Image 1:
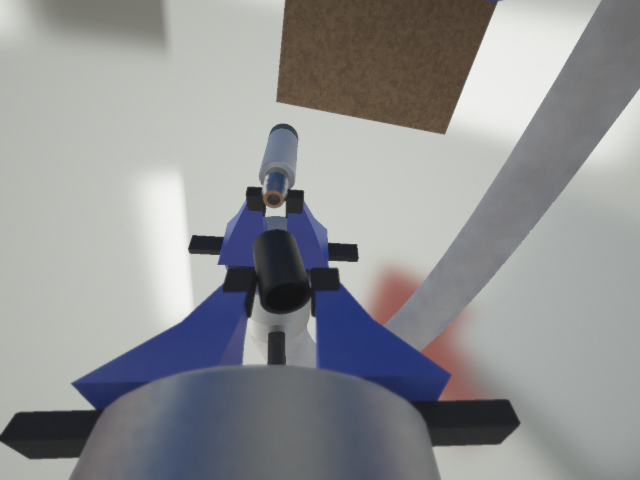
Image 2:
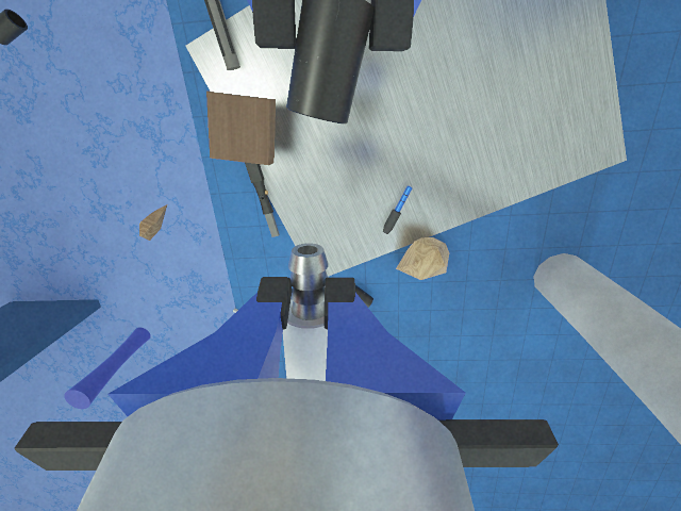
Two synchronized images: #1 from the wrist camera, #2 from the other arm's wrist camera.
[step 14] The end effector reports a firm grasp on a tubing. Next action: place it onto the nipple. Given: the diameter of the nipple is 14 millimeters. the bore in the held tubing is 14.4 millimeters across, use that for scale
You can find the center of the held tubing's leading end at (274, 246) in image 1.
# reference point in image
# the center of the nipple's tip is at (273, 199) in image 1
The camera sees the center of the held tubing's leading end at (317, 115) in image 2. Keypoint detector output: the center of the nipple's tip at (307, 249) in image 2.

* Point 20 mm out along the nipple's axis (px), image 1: (270, 221)
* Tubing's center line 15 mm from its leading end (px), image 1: (280, 271)
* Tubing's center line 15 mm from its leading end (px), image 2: (328, 56)
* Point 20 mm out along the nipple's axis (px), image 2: (305, 192)
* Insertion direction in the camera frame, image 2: [-0.01, 0.89, 0.46]
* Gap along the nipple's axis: 41.7 mm
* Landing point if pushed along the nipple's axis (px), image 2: (319, 246)
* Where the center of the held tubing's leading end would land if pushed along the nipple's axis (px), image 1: (281, 195)

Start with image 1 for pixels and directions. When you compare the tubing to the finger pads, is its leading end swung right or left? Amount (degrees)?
Left, 12.9°

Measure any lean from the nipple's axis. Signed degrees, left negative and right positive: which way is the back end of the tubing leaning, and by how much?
+12.9°

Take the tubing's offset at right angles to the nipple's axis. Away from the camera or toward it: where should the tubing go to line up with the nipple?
Away from it

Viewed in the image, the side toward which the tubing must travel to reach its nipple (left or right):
Left

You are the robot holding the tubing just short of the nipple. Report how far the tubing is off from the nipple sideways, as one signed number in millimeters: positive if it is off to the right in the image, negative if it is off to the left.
+3.6 mm
